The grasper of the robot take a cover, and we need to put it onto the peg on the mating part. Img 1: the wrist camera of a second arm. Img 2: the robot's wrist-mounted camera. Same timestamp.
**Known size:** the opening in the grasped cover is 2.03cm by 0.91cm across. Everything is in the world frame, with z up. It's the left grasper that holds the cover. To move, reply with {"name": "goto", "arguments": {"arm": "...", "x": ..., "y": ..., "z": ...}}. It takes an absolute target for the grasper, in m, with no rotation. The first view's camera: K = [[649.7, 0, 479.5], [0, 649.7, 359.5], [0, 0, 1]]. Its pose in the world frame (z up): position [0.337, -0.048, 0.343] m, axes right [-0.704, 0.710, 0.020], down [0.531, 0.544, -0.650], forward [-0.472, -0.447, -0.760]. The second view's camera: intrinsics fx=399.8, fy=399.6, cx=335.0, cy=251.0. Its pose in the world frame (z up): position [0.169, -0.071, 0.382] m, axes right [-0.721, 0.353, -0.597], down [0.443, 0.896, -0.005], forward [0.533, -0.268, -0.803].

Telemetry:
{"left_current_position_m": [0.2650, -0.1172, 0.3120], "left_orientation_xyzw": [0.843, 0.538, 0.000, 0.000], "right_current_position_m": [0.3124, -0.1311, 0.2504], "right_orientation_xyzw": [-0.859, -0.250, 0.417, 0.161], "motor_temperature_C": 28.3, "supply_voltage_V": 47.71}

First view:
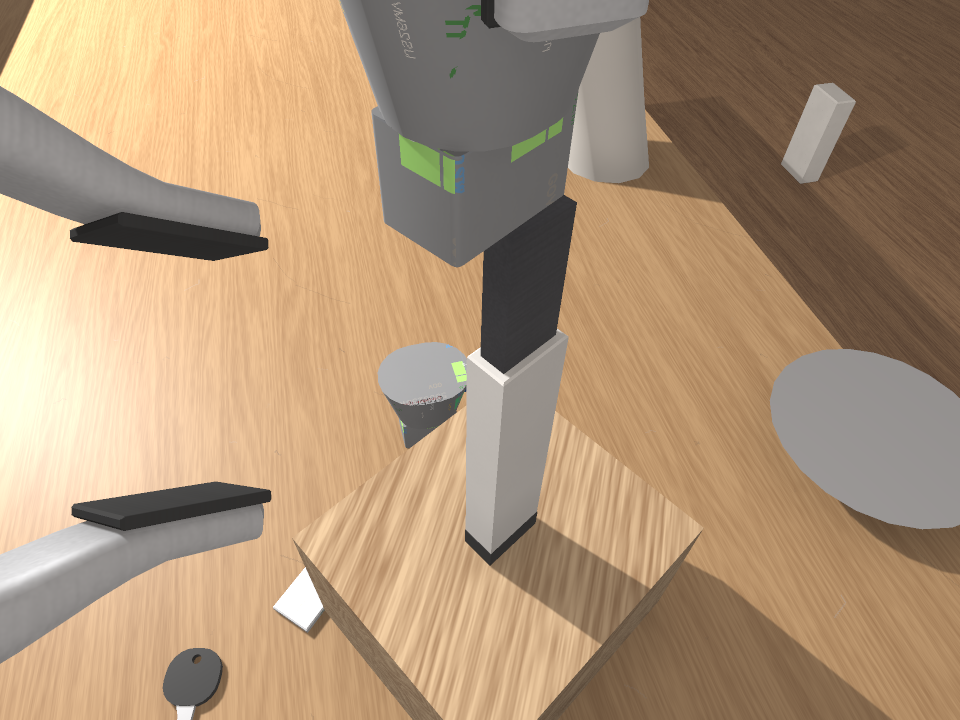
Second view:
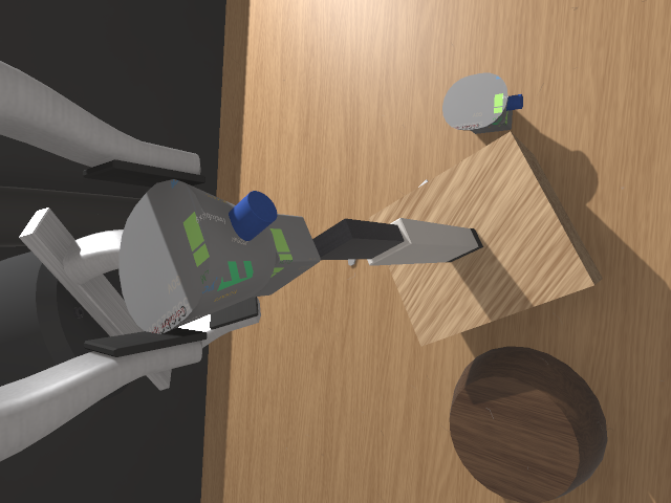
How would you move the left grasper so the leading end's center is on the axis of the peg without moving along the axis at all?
{"name": "goto", "arguments": {"arm": "left", "x": 0.2491, "y": -0.1167, "z": 0.3120}}
